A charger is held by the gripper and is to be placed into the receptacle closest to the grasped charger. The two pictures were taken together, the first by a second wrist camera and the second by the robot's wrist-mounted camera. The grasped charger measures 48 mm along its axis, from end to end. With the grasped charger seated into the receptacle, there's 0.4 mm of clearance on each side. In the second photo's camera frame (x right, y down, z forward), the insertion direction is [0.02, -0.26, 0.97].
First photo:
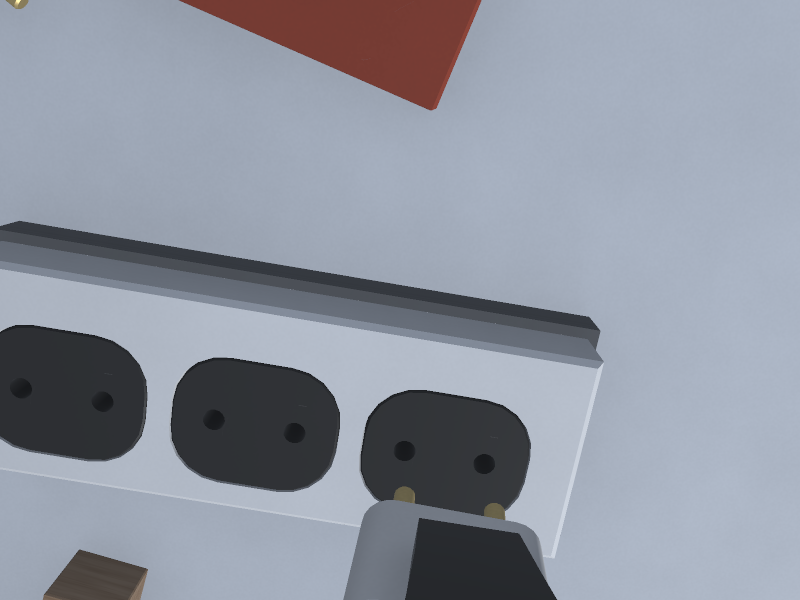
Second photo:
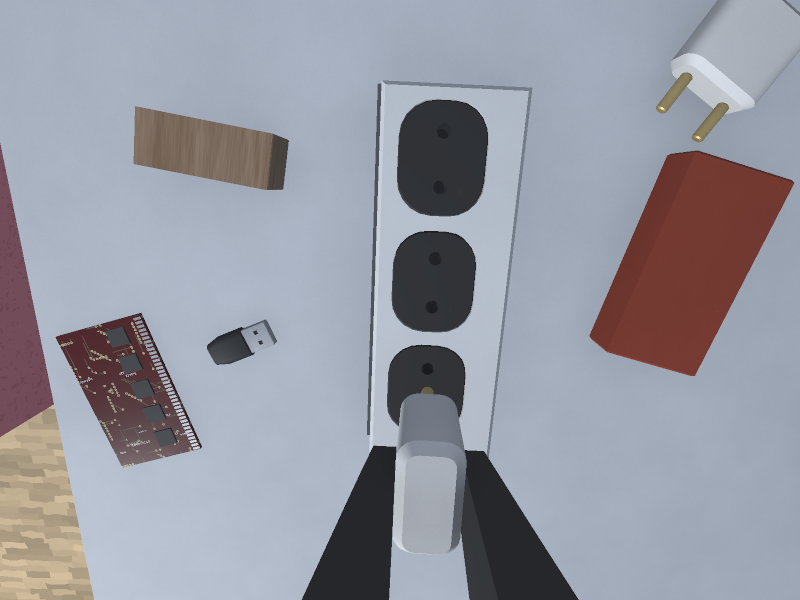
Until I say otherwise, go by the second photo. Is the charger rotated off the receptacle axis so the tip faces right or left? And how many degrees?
1° right
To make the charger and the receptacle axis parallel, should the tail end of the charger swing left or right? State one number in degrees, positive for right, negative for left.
1
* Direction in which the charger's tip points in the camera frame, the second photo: [0.05, -0.21, 0.98]
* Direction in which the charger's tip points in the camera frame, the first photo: [0.08, -0.27, 0.96]
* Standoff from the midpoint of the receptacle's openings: 19 mm
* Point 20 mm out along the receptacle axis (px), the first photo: (447, 501)
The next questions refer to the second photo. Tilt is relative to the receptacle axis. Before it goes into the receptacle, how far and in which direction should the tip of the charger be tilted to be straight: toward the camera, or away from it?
3° toward the camera
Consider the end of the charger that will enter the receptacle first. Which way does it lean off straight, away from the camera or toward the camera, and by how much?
Away from the camera, 3°
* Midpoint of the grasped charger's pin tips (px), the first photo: (449, 502)
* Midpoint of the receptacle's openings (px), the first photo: (444, 457)
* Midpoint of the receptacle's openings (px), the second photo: (426, 390)
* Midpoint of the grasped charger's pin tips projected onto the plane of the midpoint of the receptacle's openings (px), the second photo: (424, 391)
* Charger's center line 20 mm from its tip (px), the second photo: (426, 445)
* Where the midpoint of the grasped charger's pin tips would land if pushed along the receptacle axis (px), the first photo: (446, 460)
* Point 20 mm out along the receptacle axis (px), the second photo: (428, 415)
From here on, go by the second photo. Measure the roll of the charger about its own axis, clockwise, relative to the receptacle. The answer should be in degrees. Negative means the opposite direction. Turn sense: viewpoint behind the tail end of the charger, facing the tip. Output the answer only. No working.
0
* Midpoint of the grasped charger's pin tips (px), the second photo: (425, 415)
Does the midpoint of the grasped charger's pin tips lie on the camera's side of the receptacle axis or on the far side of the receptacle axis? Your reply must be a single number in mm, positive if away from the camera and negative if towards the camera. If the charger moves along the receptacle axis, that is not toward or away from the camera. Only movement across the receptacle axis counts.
1
